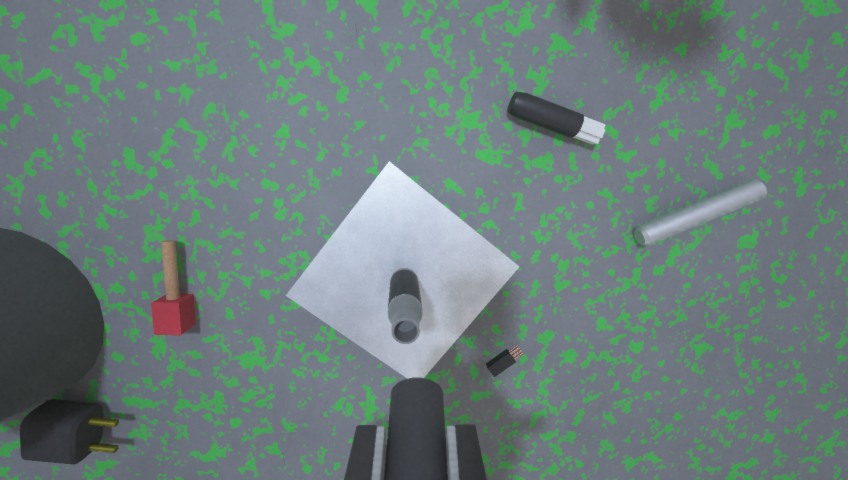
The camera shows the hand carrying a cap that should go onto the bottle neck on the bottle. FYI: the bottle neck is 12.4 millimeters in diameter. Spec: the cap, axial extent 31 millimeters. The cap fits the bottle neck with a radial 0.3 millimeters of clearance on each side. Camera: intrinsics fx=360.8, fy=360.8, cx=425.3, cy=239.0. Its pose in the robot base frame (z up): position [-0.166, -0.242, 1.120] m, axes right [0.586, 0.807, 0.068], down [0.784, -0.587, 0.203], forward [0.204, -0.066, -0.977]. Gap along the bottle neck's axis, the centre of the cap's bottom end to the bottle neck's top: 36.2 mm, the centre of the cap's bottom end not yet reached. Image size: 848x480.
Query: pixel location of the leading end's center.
(417, 393)

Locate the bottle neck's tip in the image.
(405, 331)

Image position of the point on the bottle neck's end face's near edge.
(404, 318)

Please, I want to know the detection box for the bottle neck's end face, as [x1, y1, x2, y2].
[391, 318, 419, 344]

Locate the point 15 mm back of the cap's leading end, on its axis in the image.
(416, 437)

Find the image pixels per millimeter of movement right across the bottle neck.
2.3

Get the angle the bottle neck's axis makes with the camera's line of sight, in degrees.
26

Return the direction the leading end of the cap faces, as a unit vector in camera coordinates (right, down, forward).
[-0.01, -0.54, 0.84]

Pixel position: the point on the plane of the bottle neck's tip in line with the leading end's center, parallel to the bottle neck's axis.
(413, 342)

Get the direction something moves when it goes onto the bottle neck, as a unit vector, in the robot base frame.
[0.00, 0.00, -1.00]

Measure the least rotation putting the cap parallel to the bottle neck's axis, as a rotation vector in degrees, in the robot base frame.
[-15, -15, 0]

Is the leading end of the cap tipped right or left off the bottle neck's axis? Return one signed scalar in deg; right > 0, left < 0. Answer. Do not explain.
4

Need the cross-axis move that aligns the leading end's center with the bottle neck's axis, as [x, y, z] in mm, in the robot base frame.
[-6.1, 0.3, 0.0]

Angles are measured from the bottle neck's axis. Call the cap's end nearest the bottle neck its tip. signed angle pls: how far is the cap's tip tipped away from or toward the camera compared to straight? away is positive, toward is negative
-21°

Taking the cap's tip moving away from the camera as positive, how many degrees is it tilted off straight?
-21°

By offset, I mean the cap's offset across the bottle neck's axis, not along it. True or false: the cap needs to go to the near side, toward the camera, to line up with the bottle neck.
True

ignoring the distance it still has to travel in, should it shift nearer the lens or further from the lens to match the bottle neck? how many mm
nearer the lens, 5.3 mm

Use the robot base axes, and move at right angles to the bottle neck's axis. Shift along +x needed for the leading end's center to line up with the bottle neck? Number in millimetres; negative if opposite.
-6.1
